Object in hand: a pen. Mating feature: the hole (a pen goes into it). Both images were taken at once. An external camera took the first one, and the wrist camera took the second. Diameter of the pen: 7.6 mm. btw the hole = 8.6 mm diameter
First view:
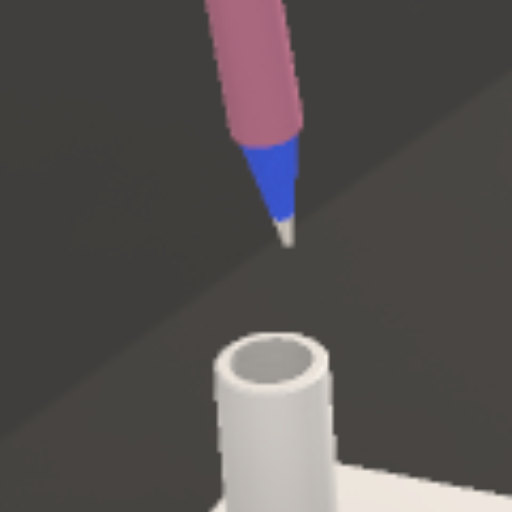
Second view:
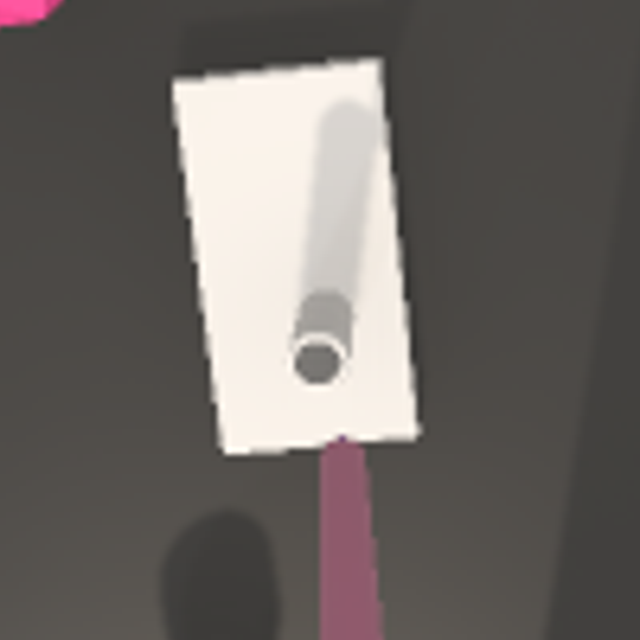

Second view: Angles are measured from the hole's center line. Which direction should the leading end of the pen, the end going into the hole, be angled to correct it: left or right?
right

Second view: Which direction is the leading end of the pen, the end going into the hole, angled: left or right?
left

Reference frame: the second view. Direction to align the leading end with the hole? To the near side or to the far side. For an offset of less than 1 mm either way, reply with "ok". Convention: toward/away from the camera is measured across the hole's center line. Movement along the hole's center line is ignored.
near side

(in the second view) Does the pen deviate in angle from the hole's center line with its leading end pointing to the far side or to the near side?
far side

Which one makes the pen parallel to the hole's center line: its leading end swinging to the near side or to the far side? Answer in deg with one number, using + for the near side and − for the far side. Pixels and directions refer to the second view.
5

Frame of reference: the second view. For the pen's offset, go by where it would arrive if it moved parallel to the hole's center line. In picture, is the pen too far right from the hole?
Yes

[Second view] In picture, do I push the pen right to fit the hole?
No
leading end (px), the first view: x=288, y=243
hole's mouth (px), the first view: x=271, y=360
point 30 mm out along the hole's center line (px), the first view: x=252, y=109
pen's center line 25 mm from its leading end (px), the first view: x=252, y=44
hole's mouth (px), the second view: x=317, y=363
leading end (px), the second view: x=342, y=435
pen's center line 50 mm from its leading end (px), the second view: x=345, y=522
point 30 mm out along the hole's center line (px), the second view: x=308, y=417
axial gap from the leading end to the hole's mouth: 6.1 mm
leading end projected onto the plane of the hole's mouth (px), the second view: x=343, y=424
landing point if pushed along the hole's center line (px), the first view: x=291, y=293
